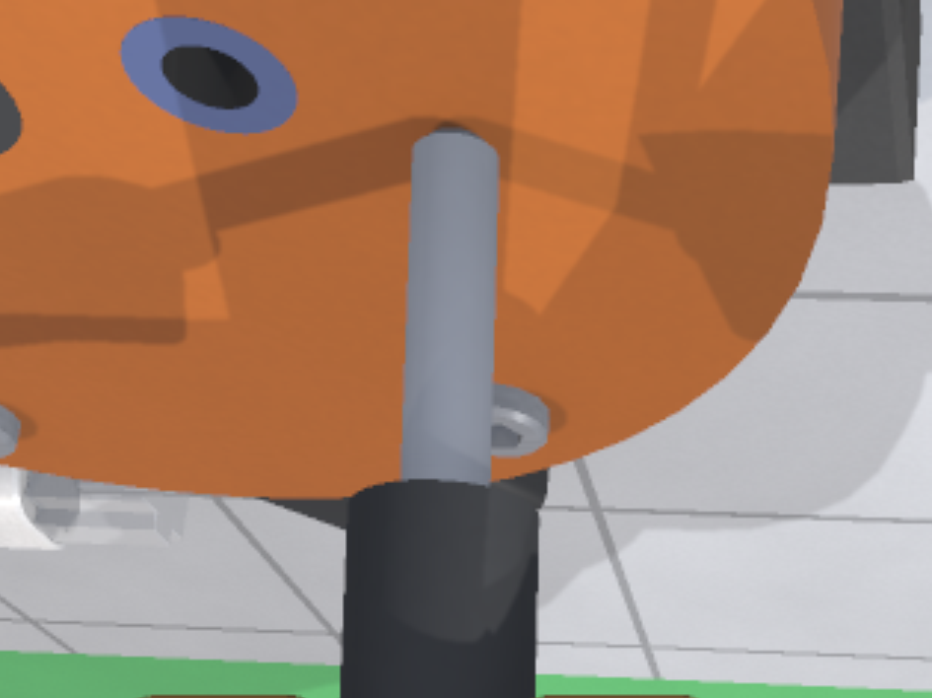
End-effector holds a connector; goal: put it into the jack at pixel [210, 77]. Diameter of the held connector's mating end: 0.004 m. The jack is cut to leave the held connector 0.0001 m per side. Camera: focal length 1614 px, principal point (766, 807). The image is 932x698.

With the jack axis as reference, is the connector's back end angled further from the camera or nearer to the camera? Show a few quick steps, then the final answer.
If it were straight, the connector would be seen about 55° from end-on
It's seen about 59° from end-on
Its back end leans 59 - 55 = 4° further from the camera, so its tip points nearer to the camera
Answer: further
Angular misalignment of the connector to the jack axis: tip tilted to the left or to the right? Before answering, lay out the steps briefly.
Tip at (456, 144)
20 mm back along its center line: (443, 555)
If it were straight, that would be at (405, 538)
The difference has a component of 43.0 px to the right
At about 23.05 px/mm, that's 43.0 / 23.05 = 1.9 mm
Its back end leans asin(1.9 / 20) = 5° that way, so its tip points to the left
Answer: left
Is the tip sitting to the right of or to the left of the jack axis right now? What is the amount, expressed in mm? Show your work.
Tip at (456, 144), jack at (210, 77)
Gap along the axis ≈ 0.3 mm
Pushed straight in, it lands at (457, 139)
Its miss has a component of 254.8 px to the right
Scale that way ≈ 23.02 px/mm
Offset = 254.8 / 23.02 = 11.1 mm
Answer: right, 11.1 mm
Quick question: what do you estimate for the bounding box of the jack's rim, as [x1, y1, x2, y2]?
[161, 44, 258, 108]
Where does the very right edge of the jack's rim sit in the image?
(258, 90)
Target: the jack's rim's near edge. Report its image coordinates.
(211, 47)
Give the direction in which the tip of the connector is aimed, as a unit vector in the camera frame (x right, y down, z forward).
[0.00, -0.99, 0.15]
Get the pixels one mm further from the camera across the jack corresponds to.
14.0
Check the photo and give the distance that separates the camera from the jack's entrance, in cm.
8.4 cm
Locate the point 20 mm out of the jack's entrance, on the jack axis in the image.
(138, 484)
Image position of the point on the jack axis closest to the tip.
(209, 83)
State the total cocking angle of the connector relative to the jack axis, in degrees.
7°
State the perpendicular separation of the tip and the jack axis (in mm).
11.1 mm
